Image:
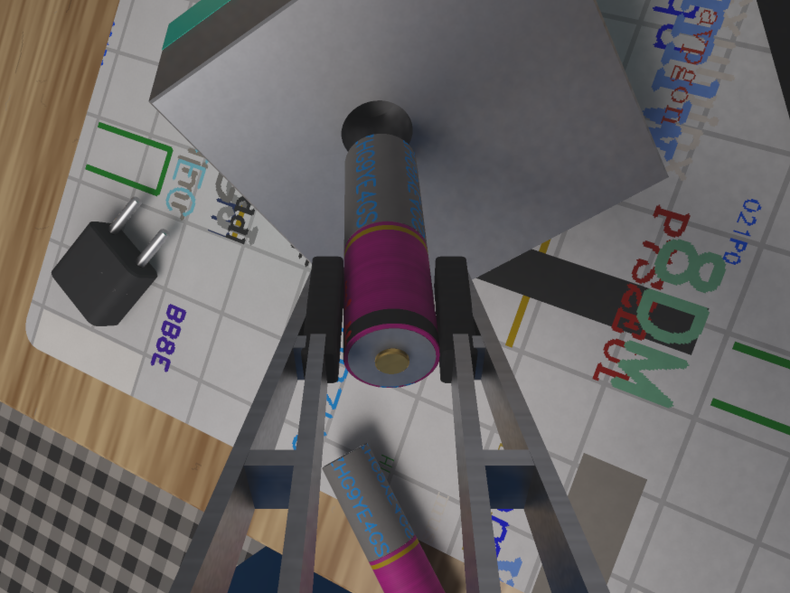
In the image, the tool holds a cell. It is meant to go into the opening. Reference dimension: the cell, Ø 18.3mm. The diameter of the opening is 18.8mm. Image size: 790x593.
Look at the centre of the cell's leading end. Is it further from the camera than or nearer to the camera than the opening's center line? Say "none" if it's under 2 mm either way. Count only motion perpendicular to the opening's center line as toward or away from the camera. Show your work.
Tip at x=380, y=164, opening at x=377, y=133
Gap along the axis ≈ 9.4 mm
Pushed straight in, it lands at x=376, y=144
Its miss has a component of 11.1 px further from the camera
Scale that way ≈ 3.29 px/mm
Offset = 11.1 / 3.29 = 3.4 mm
Answer: Further
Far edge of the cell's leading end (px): x=386, y=192
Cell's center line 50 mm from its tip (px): x=388, y=302
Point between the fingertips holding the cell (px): x=389, y=271
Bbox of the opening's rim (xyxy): [341, 100, 412, 163]
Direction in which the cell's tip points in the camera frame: [-0.04, -0.68, 0.74]
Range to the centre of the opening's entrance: 18.6 cm
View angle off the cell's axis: 34 degrees
